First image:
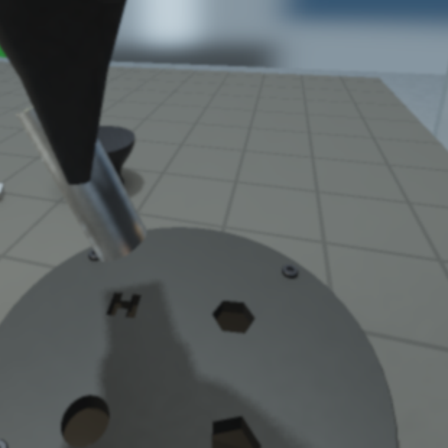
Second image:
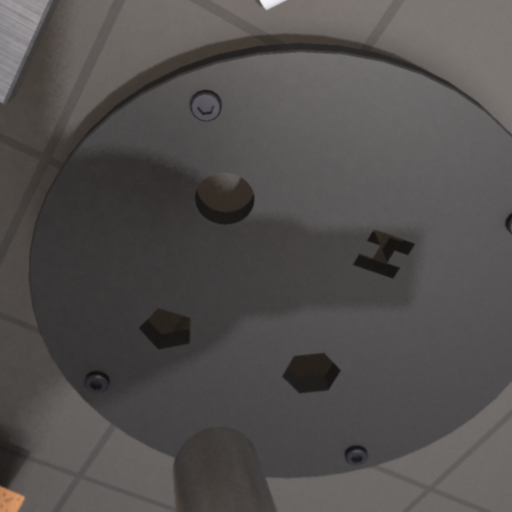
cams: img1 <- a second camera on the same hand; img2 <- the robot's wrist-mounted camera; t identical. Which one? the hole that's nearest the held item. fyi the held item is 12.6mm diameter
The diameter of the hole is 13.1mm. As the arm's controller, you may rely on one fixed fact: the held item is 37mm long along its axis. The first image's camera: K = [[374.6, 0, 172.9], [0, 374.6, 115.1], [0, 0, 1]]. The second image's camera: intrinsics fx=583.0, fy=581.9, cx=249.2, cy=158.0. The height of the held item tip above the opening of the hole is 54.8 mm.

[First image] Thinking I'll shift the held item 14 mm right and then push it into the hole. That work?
Not yet. That move goes the wrong way. Tilt the held item's rear end 21.2 degrees right and 12.1 degrees towards the camera, pivoting on its tip. Move the held item 14 mm left. Then push it straight in.
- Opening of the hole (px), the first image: (85, 419)
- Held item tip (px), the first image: (122, 242)
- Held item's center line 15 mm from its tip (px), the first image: (92, 188)
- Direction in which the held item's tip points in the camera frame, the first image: [0.42, 0.88, 0.21]
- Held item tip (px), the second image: (215, 468)
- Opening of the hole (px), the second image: (224, 199)
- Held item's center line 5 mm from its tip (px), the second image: (220, 489)
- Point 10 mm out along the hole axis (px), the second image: (222, 223)
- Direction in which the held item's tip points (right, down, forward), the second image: [-0.18, -0.06, 0.98]
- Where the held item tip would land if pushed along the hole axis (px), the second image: (228, 251)
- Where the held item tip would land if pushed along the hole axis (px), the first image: (135, 404)
